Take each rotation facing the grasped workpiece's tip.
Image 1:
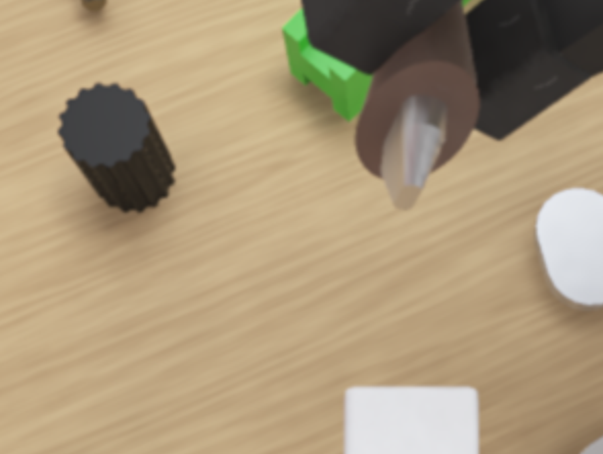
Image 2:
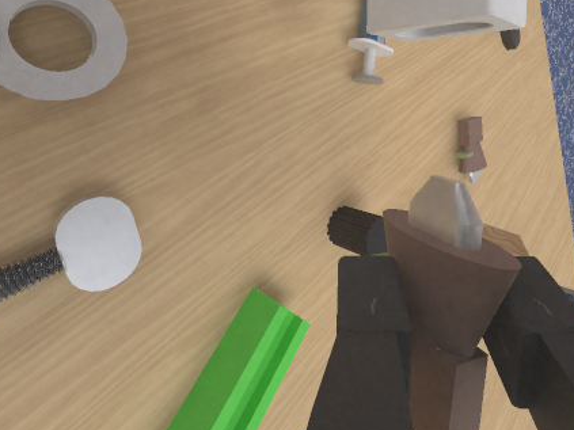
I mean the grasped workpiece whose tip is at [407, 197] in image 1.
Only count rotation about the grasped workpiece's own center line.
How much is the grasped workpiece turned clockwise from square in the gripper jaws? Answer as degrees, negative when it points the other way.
-31

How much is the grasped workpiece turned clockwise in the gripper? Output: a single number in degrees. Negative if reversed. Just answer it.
-31
